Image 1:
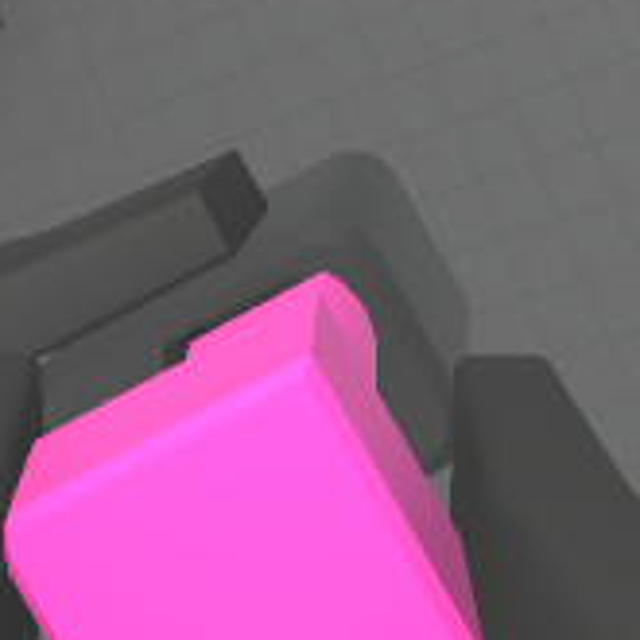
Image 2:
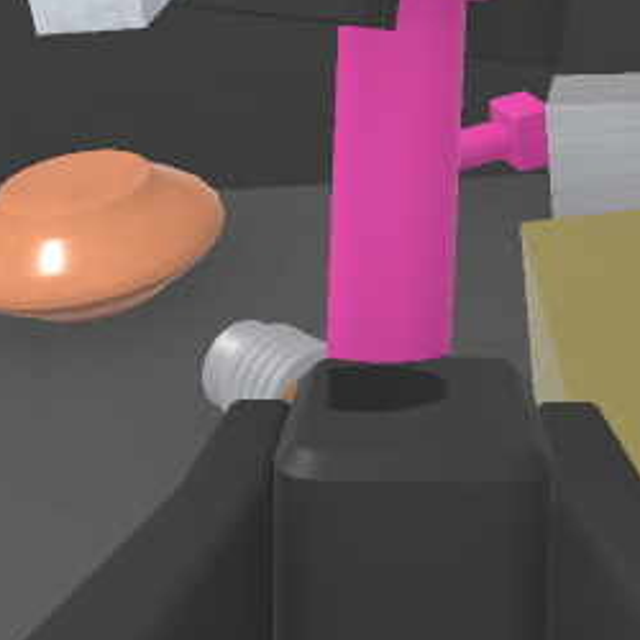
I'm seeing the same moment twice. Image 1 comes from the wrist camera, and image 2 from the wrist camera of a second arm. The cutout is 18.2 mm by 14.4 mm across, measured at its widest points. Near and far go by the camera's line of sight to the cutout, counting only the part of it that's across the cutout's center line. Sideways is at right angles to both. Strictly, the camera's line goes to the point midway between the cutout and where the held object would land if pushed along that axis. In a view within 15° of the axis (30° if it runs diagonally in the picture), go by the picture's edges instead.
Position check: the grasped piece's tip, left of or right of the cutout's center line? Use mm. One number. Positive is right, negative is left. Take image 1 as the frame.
2

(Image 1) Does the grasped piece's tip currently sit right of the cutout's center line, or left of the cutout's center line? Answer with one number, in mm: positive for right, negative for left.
2

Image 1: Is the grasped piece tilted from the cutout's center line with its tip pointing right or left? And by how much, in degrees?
Left, 3°

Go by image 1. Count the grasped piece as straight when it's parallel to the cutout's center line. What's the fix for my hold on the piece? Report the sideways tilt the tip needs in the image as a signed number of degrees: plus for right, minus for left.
3°

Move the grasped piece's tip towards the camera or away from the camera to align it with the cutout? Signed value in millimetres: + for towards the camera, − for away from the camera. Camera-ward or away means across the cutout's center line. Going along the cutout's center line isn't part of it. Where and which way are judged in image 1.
-3

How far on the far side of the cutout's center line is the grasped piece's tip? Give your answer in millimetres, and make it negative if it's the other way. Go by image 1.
-3
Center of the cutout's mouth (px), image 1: (254, 356)
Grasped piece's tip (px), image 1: (283, 352)
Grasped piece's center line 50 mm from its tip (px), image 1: (246, 554)
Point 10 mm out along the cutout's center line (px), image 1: (241, 386)
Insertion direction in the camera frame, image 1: [0.13, -0.08, 0.99]
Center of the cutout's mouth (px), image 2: (371, 387)
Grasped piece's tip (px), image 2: (374, 344)
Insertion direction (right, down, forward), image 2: [-0.01, 0.99, 0.11]
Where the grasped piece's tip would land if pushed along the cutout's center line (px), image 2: (374, 378)
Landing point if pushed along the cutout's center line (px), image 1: (287, 341)

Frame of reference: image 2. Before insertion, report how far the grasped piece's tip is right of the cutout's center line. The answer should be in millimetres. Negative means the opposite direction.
0
